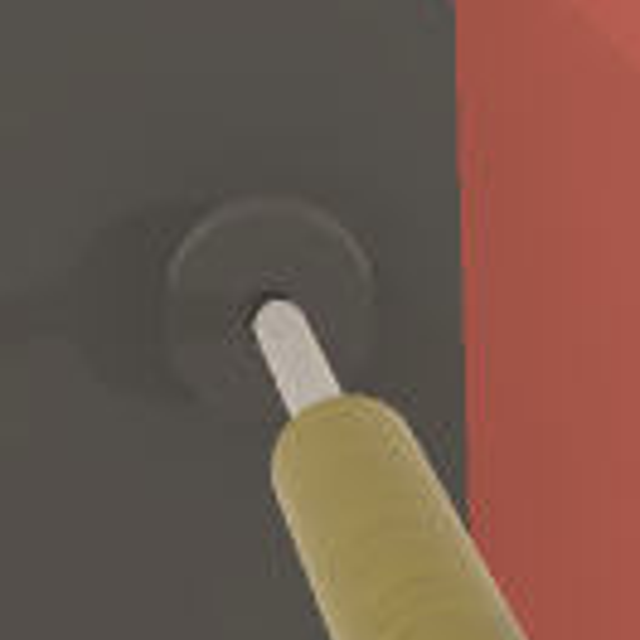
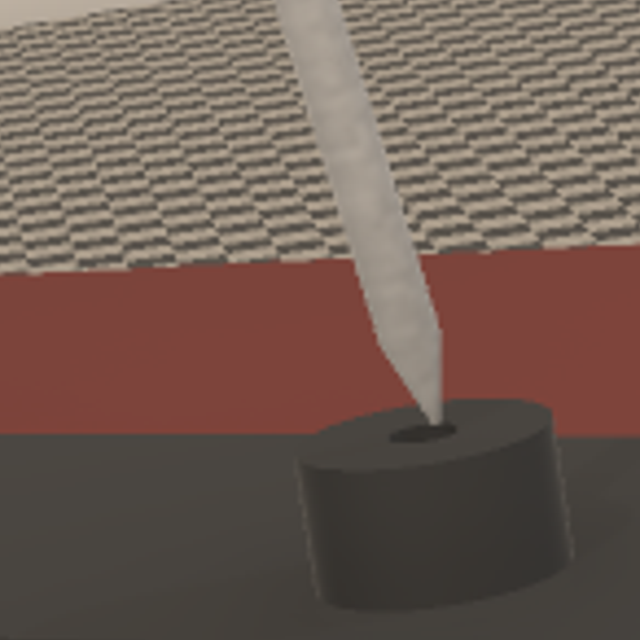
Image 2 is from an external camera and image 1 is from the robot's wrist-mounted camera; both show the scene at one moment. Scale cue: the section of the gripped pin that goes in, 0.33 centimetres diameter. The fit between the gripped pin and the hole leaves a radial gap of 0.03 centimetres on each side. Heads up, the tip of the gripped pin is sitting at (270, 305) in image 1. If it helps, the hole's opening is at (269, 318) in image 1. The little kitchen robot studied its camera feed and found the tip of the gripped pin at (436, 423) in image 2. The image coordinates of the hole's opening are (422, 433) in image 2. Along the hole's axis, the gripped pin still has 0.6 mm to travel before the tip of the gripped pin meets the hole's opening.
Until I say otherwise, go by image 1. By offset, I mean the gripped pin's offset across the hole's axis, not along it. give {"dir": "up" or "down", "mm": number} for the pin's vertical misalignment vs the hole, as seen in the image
{"dir": "up", "mm": 1.0}
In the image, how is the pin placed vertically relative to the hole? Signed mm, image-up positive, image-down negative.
+1.0 mm
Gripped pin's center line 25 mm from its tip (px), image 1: (324, 420)
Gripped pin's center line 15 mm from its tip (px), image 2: (356, 163)
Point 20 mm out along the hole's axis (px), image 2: (367, 71)
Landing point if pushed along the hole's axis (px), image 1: (270, 303)
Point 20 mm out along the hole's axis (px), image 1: (268, 384)
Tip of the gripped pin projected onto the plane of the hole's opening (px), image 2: (437, 434)
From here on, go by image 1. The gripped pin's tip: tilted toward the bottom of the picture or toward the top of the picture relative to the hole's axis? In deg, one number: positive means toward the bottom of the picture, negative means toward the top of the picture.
-5
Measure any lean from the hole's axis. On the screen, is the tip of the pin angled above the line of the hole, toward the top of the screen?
Yes
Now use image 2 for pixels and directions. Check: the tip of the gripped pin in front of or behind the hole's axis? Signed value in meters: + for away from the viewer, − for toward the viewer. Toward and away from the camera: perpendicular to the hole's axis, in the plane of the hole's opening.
-0.0006
